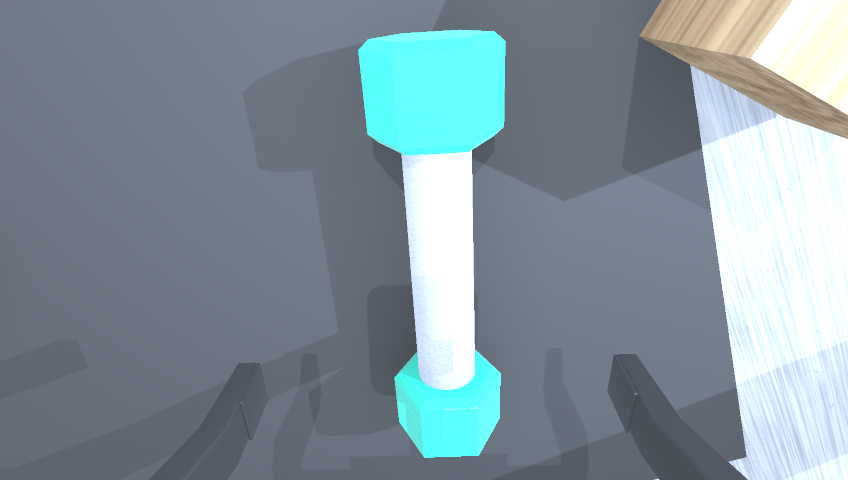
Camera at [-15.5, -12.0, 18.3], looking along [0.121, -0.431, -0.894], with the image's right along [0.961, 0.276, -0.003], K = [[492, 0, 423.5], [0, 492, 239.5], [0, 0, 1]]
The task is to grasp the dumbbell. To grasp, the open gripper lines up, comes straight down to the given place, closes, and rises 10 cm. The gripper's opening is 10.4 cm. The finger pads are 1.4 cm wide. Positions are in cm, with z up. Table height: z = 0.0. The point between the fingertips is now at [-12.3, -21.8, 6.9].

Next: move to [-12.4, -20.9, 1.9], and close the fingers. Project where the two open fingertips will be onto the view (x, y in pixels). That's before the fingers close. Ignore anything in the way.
[303, 271] and [574, 264]

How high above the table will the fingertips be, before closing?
1.9 cm

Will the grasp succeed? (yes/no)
yes

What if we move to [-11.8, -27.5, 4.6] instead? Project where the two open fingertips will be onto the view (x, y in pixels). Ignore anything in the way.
[275, 447] and [538, 442]

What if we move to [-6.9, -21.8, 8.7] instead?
[437, 465] and [808, 458]

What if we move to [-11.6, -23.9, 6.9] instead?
[277, 432] and [602, 425]

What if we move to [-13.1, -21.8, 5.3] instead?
[256, 341] and [572, 333]

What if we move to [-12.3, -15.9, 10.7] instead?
[248, 287] and [826, 272]

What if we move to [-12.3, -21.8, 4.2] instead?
[286, 327] and [584, 320]

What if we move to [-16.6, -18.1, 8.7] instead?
[72, 274] and [534, 261]
